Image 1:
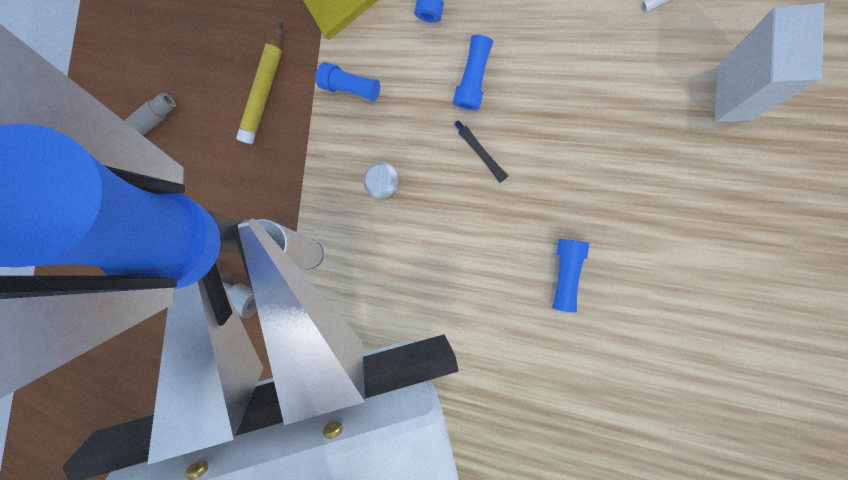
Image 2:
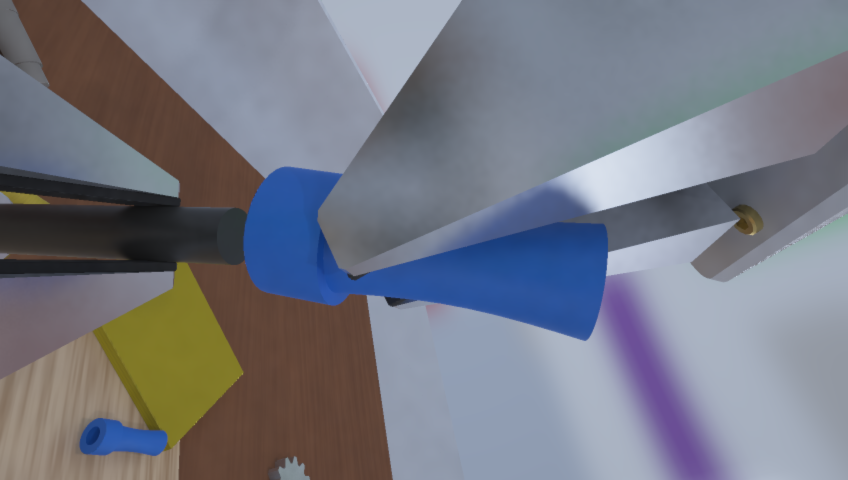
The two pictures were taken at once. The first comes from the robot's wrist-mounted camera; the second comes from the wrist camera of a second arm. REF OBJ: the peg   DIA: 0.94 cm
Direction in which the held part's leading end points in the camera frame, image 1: [-0.21, 0.12, 0.97]
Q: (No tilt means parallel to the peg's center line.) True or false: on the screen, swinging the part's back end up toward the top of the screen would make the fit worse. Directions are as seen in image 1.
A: True
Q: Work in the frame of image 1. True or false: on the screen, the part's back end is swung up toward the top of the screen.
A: True
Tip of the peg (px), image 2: (236, 236)
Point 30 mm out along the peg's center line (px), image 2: (413, 242)
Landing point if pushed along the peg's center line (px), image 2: (219, 227)
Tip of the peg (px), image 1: (193, 227)
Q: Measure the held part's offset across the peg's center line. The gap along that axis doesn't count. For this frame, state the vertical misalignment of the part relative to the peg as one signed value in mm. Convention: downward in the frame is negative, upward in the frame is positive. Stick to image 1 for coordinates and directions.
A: -4.3 mm
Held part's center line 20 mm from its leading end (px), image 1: (126, 228)
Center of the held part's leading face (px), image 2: (281, 229)
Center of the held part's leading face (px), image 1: (170, 243)
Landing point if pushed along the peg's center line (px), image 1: (192, 246)
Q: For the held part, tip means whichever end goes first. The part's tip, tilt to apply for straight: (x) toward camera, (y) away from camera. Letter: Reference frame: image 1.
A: x
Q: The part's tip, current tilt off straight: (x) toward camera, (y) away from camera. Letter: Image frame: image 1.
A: y
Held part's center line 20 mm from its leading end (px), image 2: (409, 251)
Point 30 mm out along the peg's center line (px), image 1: (113, 208)
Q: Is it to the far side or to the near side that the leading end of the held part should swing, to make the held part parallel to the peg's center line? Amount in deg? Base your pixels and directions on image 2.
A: Far side, 1°
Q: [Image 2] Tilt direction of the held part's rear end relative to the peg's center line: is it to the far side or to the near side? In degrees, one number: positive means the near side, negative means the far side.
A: -1
